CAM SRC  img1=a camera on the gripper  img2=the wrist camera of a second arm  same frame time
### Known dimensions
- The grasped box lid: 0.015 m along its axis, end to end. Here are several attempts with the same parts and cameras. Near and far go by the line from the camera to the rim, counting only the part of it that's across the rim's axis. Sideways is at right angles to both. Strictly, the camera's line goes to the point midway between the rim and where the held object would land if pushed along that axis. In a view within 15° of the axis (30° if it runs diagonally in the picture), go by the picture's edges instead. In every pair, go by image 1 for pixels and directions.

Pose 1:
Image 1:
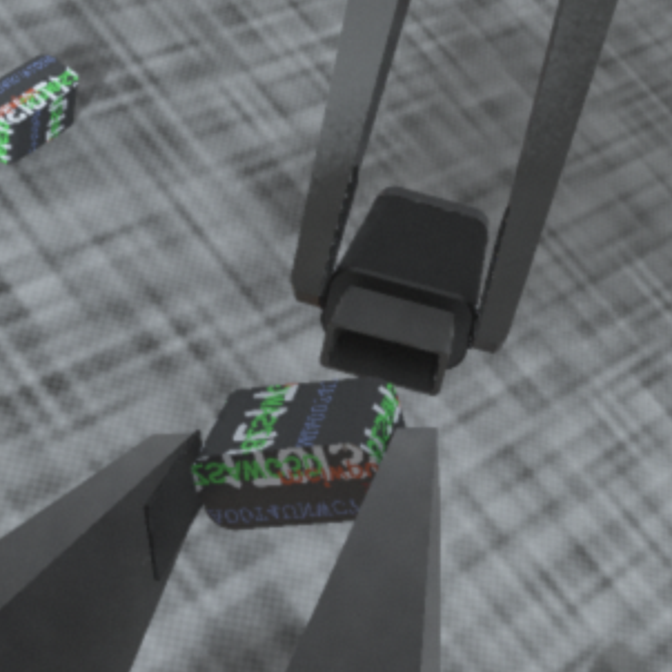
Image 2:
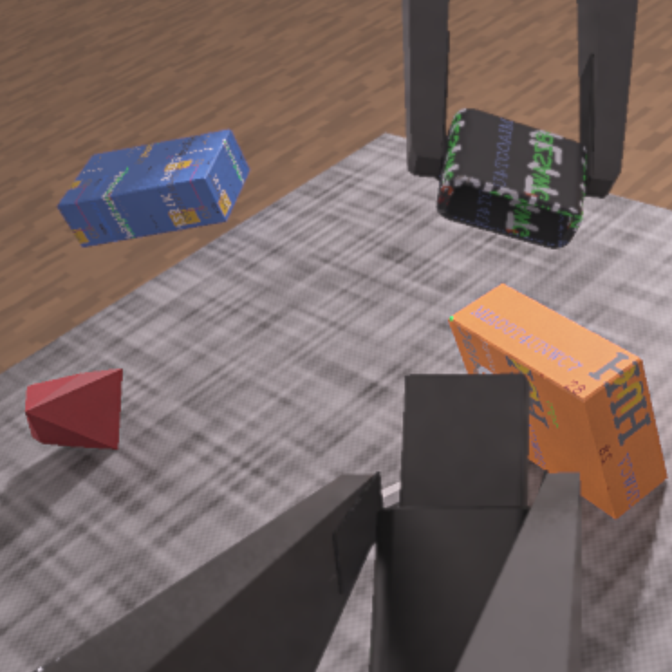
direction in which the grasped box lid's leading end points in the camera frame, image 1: [0.09, -0.57, 0.82]
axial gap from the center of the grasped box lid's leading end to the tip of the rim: 29.2 mm

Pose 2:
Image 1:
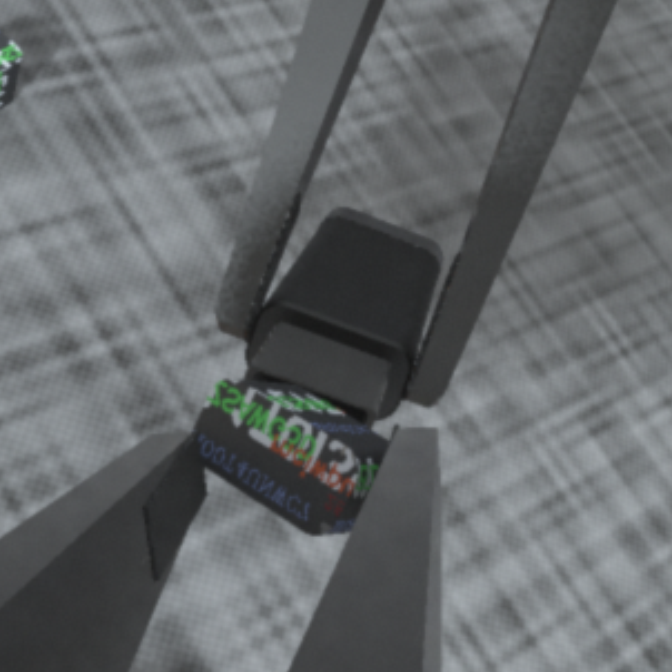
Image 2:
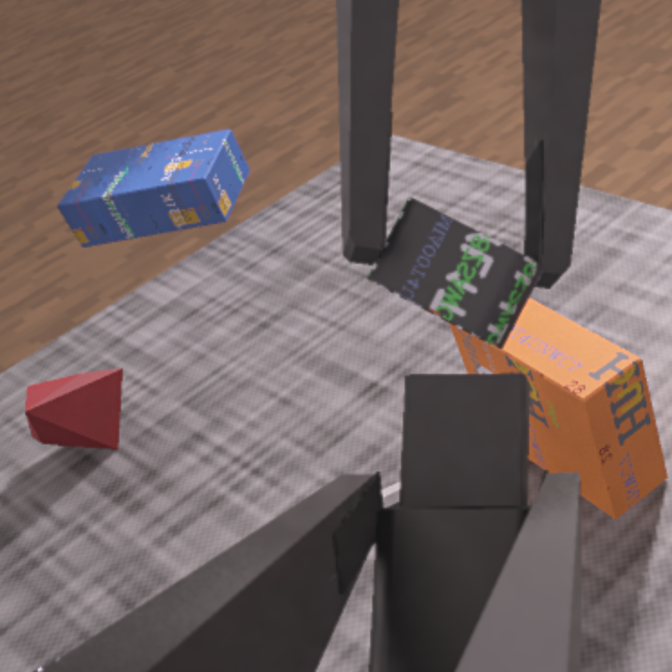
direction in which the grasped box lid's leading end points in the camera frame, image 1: [0.36, 0.04, 0.93]
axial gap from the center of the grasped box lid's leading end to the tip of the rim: 11.4 mm

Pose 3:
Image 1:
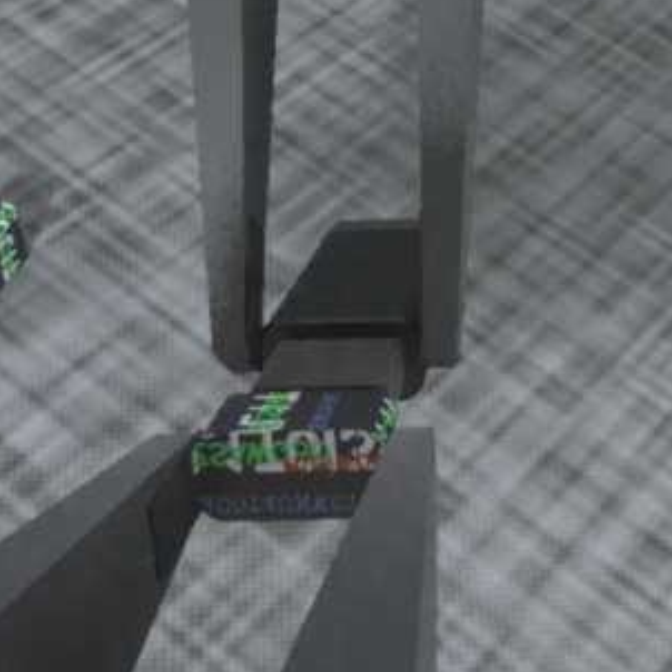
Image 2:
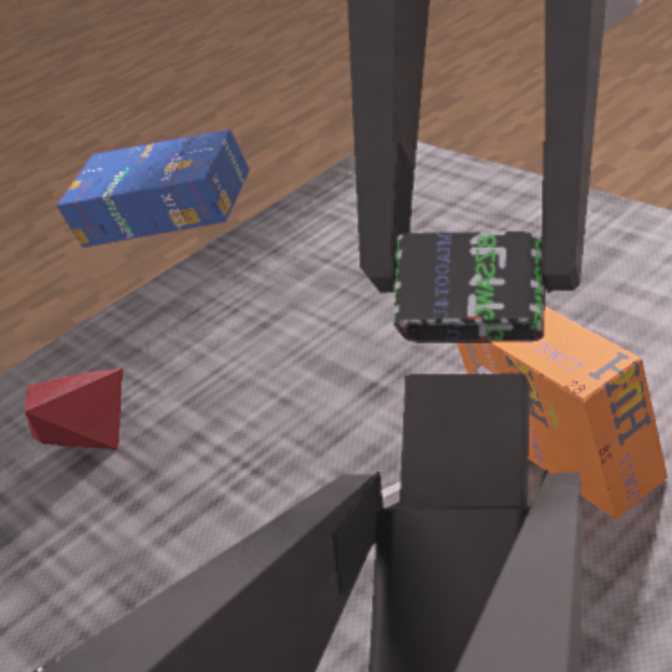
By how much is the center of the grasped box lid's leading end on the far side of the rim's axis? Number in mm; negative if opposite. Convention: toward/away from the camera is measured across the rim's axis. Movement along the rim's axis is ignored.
0.0
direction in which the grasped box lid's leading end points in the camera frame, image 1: [0.00, -0.35, 0.94]
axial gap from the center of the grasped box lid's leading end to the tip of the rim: 8.2 mm

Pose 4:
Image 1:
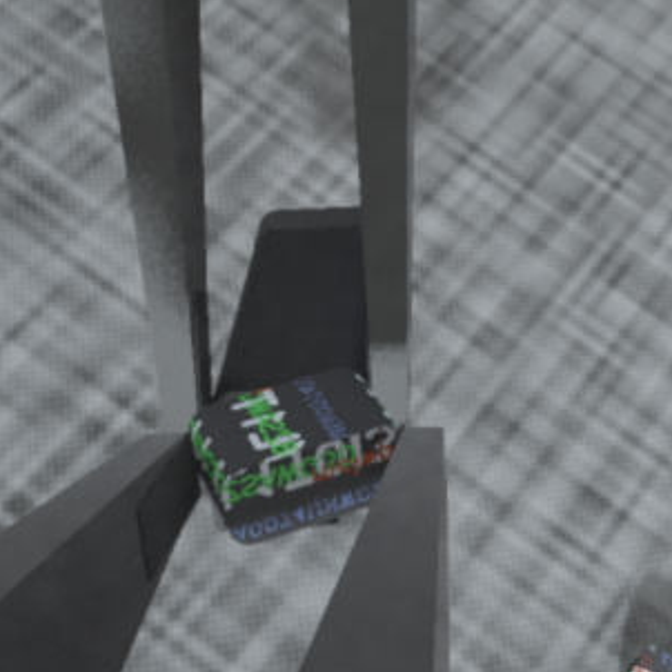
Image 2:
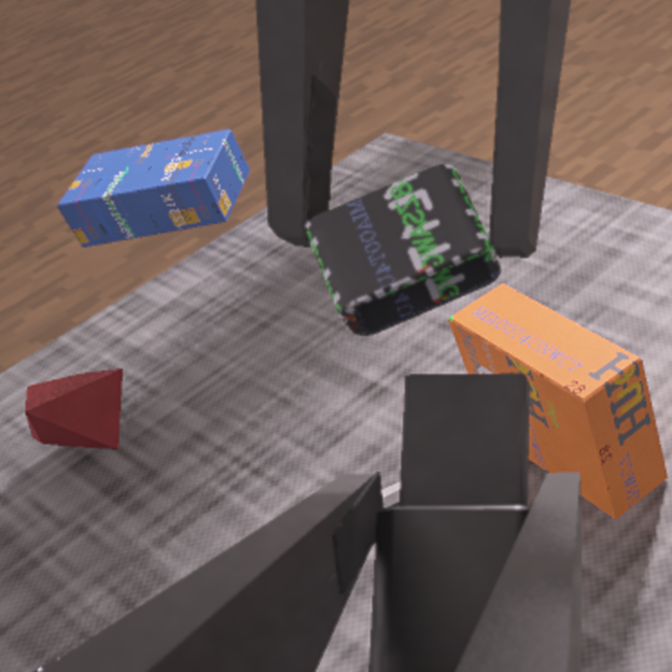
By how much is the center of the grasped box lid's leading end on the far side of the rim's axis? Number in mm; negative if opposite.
-20.2
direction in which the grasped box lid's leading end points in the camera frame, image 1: [-0.47, -0.52, 0.71]
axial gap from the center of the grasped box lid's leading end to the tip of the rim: 7.7 mm

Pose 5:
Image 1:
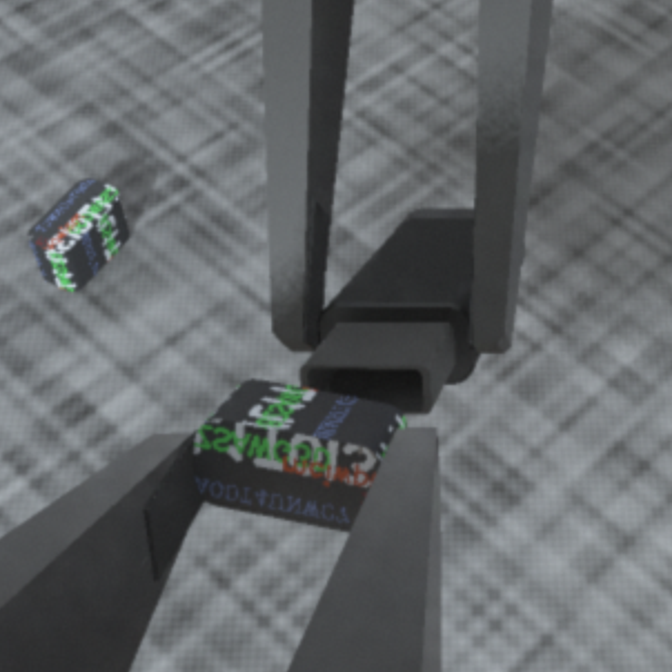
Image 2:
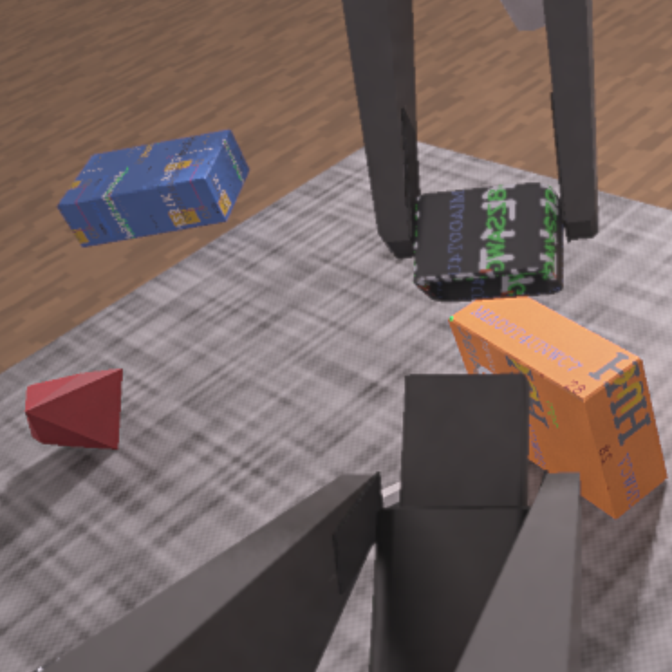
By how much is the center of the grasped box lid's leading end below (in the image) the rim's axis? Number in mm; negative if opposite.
+0.2
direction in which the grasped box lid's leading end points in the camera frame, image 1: [0.11, -0.36, 0.93]
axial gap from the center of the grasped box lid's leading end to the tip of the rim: 16.2 mm
